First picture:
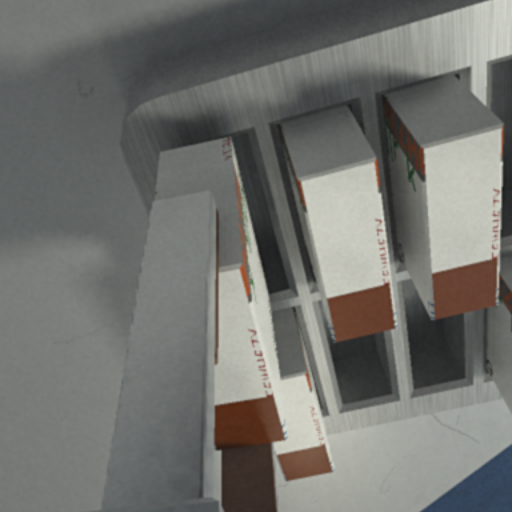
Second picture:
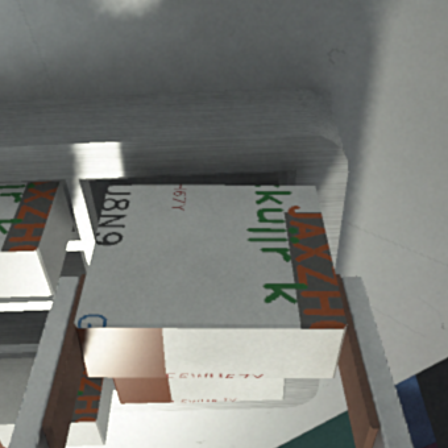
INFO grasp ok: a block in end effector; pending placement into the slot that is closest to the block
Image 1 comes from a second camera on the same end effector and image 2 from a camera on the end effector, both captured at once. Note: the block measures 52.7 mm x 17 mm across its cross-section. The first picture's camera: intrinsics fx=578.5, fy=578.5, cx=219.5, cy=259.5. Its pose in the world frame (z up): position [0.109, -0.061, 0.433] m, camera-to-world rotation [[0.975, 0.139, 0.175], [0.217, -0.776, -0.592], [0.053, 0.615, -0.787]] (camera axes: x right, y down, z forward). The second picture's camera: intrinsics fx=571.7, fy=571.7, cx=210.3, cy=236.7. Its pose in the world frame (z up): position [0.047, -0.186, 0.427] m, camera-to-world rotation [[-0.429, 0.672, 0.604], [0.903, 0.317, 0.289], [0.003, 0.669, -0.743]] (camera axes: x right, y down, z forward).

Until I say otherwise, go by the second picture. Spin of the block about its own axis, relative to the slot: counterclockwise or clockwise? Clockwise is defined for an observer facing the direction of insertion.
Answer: Clockwise

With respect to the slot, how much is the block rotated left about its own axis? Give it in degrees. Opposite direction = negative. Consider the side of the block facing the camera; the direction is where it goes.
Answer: -2.7

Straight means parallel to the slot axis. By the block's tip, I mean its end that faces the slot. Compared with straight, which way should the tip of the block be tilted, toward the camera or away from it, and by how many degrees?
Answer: Toward the camera, 1.6°

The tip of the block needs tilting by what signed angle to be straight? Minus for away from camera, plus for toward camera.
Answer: +1.6°

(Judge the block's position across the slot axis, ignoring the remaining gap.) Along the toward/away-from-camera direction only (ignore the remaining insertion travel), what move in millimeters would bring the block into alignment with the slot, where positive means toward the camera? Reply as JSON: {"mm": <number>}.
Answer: {"mm": -4.6}

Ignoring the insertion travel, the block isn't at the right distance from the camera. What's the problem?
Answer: It's too close to the camera.
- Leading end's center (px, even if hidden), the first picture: x=220, y=231
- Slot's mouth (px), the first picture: x=239, y=231
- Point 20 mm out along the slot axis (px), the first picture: x=245, y=277
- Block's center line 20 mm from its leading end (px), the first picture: x=222, y=281
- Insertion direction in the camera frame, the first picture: [-0.05, -0.61, 0.79]
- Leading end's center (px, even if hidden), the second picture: x=211, y=210
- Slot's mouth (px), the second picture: x=189, y=207
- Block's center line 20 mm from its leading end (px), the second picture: x=211, y=261
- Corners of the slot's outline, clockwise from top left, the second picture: x=87, y=184, x=288, y=176, x=285, y=228, x=99, y=235
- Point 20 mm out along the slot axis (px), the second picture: x=187, y=256
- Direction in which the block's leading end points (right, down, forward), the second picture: [0.01, -0.65, 0.76]
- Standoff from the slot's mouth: 6.9 mm
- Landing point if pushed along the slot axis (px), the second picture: x=211, y=194
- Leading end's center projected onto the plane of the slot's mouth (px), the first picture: x=218, y=217

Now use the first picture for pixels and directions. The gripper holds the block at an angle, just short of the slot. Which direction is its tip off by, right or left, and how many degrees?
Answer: Right, 1.6 degrees

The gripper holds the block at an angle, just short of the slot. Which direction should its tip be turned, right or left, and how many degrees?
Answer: Left, 1.6 degrees

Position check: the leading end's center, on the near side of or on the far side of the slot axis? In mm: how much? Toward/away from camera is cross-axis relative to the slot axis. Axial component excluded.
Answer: Near side, 5.5 mm
